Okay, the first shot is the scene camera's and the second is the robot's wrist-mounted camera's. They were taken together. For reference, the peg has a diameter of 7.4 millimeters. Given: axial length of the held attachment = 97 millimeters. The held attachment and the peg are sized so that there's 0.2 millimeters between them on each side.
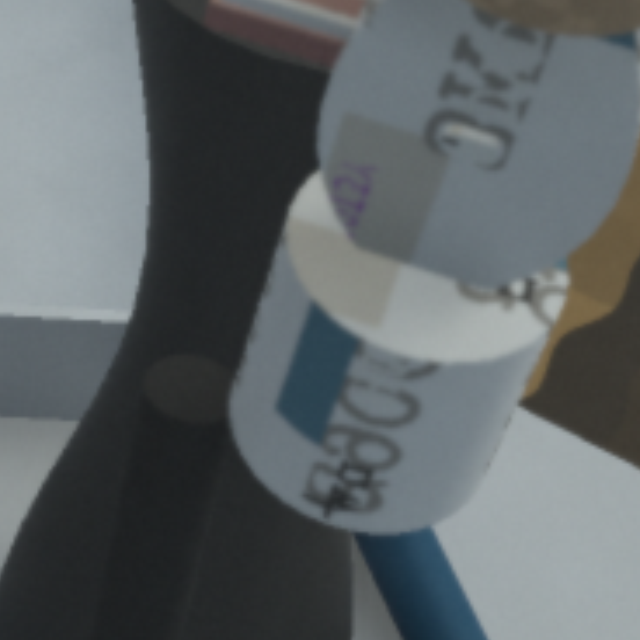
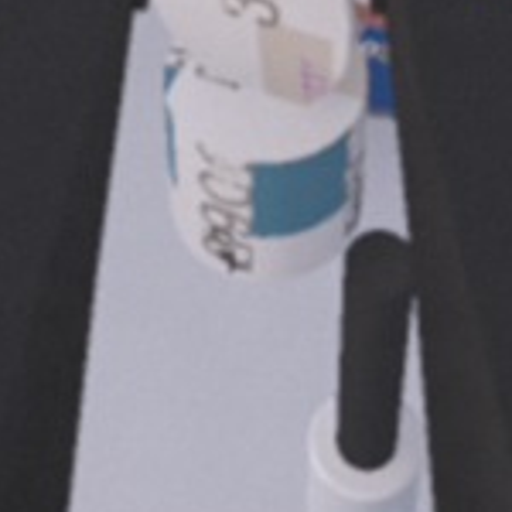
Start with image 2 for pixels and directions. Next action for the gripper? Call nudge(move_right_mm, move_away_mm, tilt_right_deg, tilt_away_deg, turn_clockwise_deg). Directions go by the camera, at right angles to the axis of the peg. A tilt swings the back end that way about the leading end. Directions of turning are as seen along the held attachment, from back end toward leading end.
nudge(11.5, -5.5, 0, -8, 0)
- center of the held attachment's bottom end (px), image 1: (359, 428)
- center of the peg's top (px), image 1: (192, 388)
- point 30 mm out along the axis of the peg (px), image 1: (267, 70)
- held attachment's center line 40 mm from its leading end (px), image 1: (508, 41)
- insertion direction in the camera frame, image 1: [-0.08, 0.72, 0.68]
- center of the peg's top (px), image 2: (379, 263)
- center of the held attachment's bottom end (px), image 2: (266, 198)
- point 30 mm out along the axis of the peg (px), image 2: (390, 118)
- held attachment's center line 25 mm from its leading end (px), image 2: (264, 43)
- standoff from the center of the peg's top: 2.1 mm
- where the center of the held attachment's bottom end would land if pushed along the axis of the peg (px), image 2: (267, 208)
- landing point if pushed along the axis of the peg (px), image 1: (353, 448)
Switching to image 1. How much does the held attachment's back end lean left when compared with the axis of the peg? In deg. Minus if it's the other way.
-3
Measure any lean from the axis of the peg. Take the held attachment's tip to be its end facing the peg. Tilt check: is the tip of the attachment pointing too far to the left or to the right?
left
